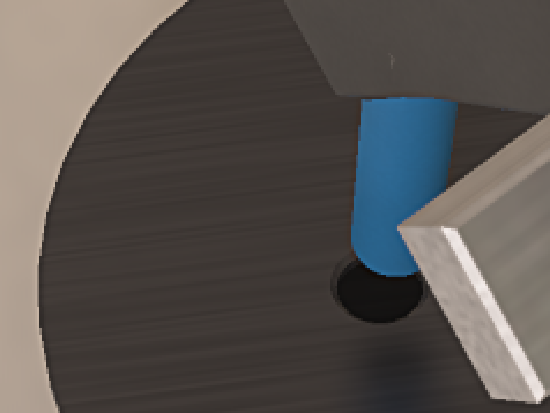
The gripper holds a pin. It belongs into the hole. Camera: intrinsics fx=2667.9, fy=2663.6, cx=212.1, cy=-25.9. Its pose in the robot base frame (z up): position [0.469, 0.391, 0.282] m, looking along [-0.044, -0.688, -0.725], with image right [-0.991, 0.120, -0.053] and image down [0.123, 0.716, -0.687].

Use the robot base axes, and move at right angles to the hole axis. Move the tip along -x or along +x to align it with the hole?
+x

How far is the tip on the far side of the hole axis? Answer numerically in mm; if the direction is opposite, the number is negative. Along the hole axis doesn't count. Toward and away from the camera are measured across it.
-2.4

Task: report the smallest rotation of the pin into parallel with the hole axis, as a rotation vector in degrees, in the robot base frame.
[10, 2, 0]

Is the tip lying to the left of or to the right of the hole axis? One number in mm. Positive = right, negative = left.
1.7

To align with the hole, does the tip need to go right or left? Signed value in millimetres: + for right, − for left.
-1.7

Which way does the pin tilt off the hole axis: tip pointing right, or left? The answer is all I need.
left

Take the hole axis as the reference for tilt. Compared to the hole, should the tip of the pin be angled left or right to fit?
Right.

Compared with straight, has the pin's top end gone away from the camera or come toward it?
Toward

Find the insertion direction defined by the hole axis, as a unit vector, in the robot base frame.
[0.00, 0.00, -1.00]

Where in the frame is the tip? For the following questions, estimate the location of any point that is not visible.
[394, 242]

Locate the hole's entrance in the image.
[379, 283]

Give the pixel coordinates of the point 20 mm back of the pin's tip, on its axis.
[403, 154]

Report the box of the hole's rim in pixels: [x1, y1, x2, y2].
[336, 249, 423, 319]

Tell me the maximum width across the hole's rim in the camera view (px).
87

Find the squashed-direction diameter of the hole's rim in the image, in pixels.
69

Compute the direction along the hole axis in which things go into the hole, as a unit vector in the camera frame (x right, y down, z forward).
[0.05, 0.69, 0.72]

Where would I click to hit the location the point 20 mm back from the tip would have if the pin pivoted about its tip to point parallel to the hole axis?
[393, 128]

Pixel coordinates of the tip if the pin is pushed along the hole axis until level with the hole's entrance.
[394, 300]
